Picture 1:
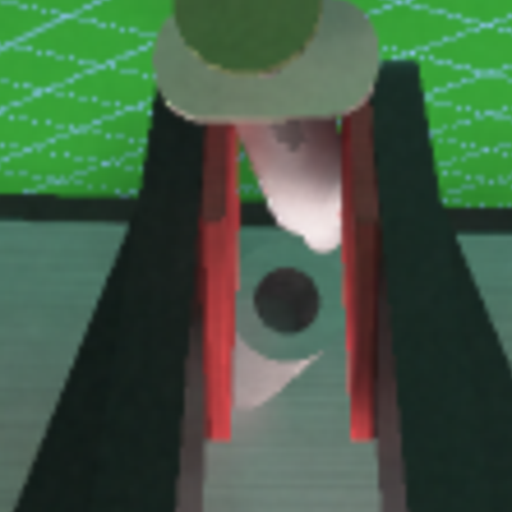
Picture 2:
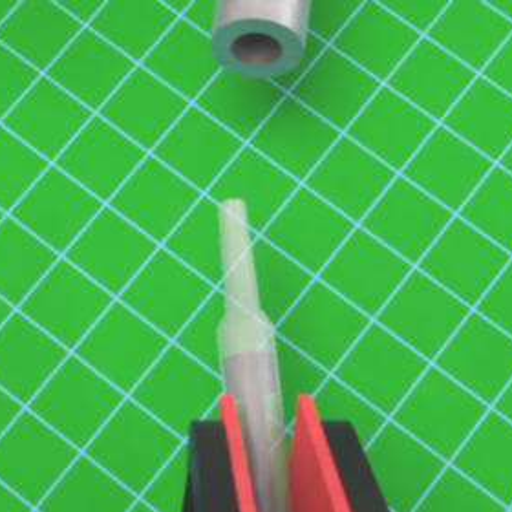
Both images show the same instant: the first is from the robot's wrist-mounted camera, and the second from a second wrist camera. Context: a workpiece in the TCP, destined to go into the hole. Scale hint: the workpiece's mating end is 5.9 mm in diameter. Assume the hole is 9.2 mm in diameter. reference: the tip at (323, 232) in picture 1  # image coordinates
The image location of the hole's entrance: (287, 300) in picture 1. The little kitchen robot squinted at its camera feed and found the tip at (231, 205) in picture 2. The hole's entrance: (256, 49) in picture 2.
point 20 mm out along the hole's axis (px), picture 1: (310, 273)
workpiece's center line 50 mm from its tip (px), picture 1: (290, 132)
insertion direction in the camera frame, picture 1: [-0.14, 0.37, 0.92]
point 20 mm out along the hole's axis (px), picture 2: (241, 153)
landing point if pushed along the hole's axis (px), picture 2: (252, 61)
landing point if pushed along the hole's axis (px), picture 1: (289, 275)
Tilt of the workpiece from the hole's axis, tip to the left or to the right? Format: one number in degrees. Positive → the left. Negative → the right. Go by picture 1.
-13
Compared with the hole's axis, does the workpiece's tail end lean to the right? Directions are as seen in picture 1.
no
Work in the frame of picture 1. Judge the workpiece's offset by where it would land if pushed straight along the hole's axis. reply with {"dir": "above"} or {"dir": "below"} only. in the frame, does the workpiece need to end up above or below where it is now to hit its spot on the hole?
{"dir": "below"}
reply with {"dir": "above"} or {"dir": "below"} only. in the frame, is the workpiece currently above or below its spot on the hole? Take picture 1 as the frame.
{"dir": "above"}
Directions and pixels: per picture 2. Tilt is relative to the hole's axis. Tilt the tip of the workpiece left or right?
Right
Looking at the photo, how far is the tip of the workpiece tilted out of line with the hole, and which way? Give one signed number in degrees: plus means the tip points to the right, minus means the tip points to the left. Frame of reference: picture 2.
-13°
